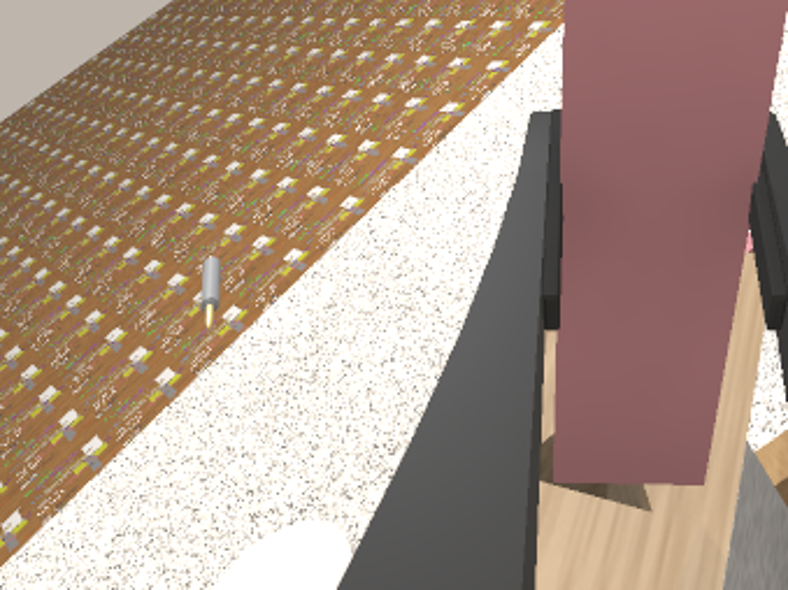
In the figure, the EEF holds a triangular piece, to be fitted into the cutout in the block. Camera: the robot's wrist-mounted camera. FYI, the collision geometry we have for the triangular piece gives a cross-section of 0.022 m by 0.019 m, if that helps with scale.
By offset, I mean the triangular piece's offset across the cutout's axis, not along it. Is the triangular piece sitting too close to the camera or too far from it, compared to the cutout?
Too close
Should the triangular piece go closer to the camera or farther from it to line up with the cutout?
Farther
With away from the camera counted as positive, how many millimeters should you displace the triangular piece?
2.8 mm
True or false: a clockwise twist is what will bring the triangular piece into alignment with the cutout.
True
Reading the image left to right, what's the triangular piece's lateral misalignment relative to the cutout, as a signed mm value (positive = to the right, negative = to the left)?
+5.6 mm
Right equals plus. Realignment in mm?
-5.6 mm
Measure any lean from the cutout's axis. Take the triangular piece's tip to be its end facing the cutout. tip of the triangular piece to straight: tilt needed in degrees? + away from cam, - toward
+2°
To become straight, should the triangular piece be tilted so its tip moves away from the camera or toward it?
It should be tilted so its tip moves away from the camera.
